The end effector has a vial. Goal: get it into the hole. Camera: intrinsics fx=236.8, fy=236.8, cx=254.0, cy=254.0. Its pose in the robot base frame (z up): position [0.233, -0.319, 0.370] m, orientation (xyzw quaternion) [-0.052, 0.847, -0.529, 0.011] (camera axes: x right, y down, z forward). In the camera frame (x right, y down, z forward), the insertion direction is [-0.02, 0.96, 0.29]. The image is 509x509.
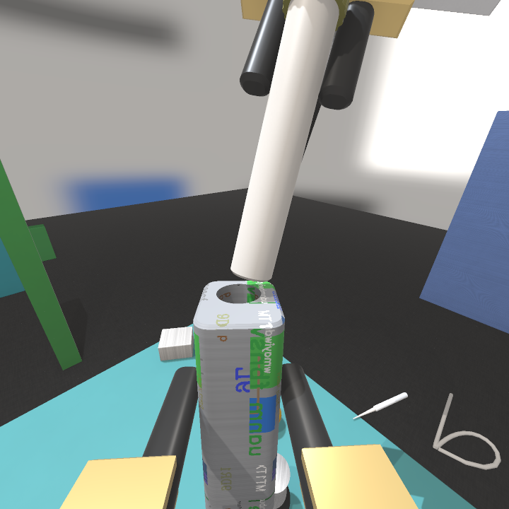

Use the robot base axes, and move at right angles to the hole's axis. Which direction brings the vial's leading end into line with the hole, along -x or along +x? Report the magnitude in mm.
4.5 mm +x

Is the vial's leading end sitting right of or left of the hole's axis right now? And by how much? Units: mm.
4.7 mm right

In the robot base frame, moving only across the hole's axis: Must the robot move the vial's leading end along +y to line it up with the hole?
yes

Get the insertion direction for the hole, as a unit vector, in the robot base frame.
[-0.04, 0.16, -0.99]

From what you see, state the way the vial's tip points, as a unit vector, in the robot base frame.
[0.17, 0.28, -0.95]

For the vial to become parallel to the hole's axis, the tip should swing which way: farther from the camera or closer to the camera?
farther

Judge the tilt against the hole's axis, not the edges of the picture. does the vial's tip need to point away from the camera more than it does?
yes

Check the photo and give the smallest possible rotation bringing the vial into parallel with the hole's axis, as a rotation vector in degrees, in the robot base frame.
[-7, 12, 2]

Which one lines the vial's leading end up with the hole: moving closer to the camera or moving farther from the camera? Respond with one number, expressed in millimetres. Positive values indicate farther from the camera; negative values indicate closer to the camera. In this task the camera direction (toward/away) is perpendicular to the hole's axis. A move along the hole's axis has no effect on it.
-0.8

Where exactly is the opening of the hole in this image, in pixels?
(238, 292)

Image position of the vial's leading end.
(250, 274)

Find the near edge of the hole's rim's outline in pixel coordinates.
(238, 303)

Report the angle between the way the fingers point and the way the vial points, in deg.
21

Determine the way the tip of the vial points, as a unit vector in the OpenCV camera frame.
[-0.23, 0.96, 0.18]

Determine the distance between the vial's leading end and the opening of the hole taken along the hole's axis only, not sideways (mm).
7.5

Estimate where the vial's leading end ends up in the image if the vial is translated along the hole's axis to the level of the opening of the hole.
(250, 292)

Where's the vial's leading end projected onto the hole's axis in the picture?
(238, 275)
